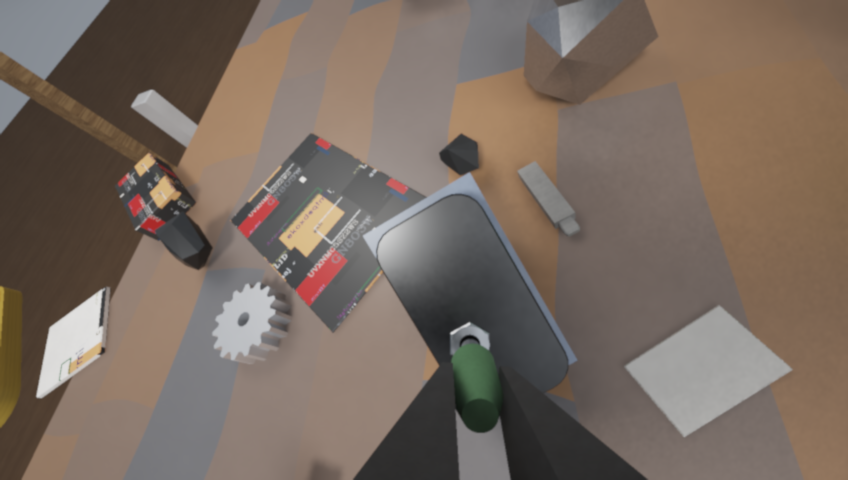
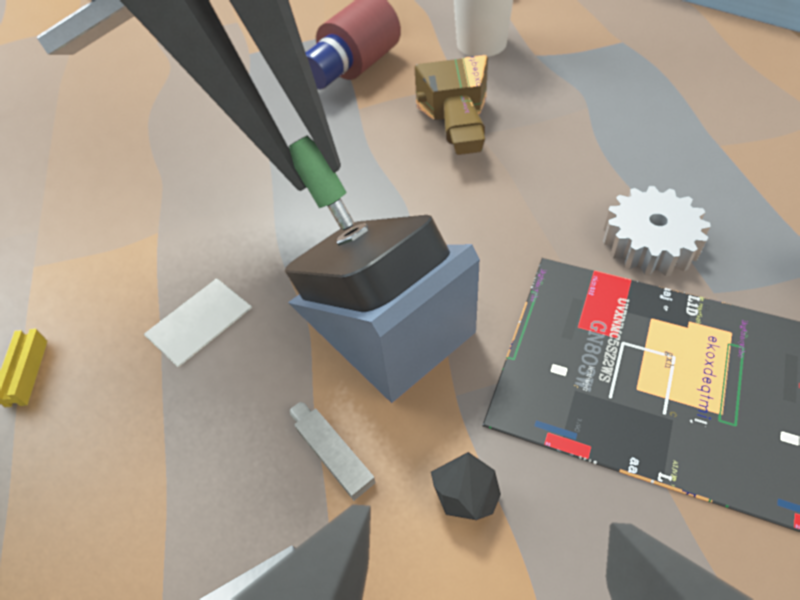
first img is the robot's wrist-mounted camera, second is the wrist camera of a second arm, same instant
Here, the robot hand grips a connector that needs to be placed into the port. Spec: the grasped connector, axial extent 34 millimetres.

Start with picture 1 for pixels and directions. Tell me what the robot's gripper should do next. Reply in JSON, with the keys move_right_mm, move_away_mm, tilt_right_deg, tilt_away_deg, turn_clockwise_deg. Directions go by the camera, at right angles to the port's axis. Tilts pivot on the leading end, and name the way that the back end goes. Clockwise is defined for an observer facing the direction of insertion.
{"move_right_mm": 0.0, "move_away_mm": 0.0, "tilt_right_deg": 0, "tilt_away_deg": 0, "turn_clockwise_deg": 0}
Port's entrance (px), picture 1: [470, 344]
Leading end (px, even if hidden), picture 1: [470, 347]
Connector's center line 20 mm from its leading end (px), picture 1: [475, 381]
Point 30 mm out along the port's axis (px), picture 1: [477, 400]
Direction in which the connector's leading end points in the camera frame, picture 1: [0.07, -0.11, 0.99]
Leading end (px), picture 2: [348, 227]
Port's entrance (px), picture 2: [351, 232]
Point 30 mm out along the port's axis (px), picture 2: [307, 155]
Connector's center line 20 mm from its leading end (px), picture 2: [319, 176]
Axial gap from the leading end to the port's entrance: 1.9 mm
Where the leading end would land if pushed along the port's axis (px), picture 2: [351, 232]
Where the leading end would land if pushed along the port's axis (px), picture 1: [470, 344]
